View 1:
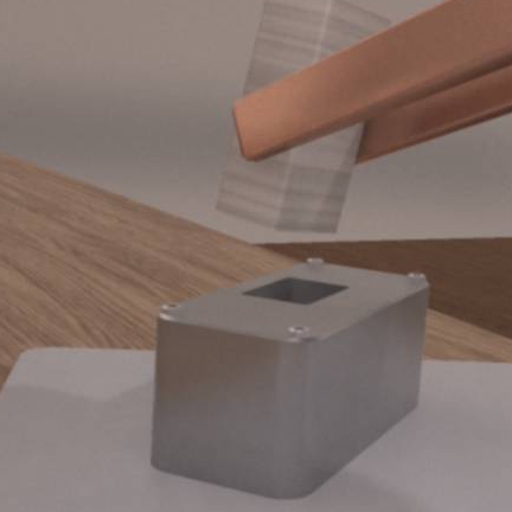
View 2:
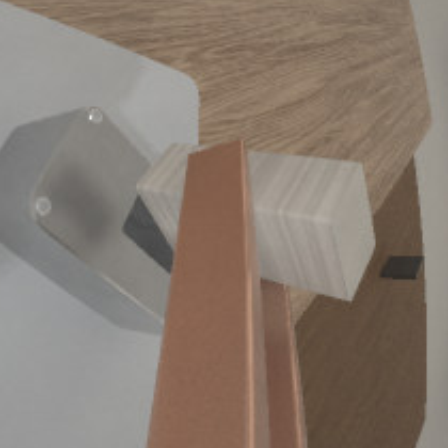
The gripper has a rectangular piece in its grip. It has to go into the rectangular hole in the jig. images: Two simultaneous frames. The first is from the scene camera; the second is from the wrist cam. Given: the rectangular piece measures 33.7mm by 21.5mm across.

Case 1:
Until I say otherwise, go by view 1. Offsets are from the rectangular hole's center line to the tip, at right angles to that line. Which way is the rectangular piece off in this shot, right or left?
It's off to the left.
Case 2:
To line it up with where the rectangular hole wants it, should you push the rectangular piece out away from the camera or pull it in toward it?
Push out
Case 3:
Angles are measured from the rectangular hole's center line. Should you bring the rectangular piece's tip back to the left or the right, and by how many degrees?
The right, 10°
